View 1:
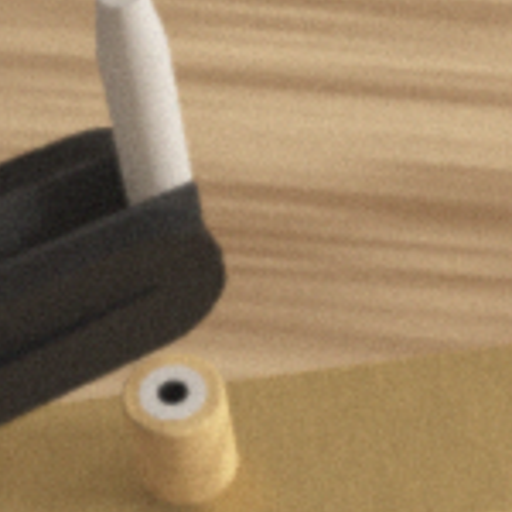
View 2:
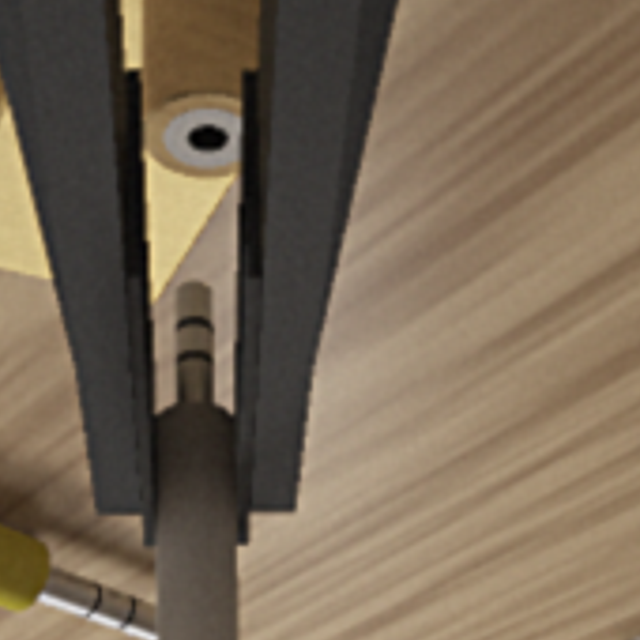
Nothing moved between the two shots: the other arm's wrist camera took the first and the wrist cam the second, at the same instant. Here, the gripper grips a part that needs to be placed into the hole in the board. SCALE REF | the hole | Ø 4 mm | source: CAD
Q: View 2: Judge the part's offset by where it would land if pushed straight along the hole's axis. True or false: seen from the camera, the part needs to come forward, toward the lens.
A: True
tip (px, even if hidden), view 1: (184, 316)
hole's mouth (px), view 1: (172, 392)
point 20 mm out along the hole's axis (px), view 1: (149, 287)
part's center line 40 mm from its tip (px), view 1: (134, 62)
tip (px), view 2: (193, 288)
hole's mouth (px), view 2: (207, 138)
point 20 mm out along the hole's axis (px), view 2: (210, 321)
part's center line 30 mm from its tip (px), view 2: (196, 584)
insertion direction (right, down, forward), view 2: [-0.02, -0.93, 0.36]
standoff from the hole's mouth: 14.4 mm
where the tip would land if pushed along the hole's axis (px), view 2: (192, 159)
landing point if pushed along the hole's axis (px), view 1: (199, 390)
